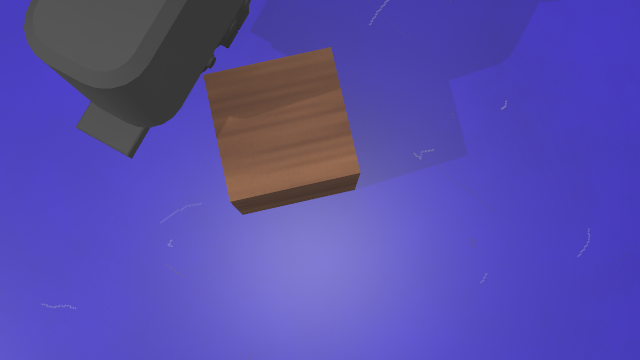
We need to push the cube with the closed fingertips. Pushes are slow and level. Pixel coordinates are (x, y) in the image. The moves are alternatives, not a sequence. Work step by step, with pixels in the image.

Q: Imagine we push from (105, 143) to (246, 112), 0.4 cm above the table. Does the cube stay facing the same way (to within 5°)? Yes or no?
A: Center of mass: (284, 136)
Looking along the push, its line passes 1.6 cm left of the center of mass.
Pushing on the left turns it clockwise.
Answer: No

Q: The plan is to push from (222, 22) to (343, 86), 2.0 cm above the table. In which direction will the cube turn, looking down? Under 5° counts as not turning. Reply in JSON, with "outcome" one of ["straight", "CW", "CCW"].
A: Center of mass: (284, 136)
Looking along the push, its line passes 2.8 cm left of the center of mass.
Pushing on the left turns it clockwise.
Answer: {"outcome": "CW"}

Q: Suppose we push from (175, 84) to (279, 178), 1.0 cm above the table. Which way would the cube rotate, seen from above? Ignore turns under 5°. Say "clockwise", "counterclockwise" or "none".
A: Center of mass: (284, 136)
Looking along the push, its line passes 1.2 cm right of the center of mass.
Pushing on the right turns it counterclockwise.
Answer: counterclockwise

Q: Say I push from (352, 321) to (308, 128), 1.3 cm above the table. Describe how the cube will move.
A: Center of mass: (284, 136)
Looking along the push, its line passes 1.0 cm right of the center of mass.
Pushing on the right turns it counterclockwise.
Answer: It slides, and turns counterclockwise by about 50° (seen from above).
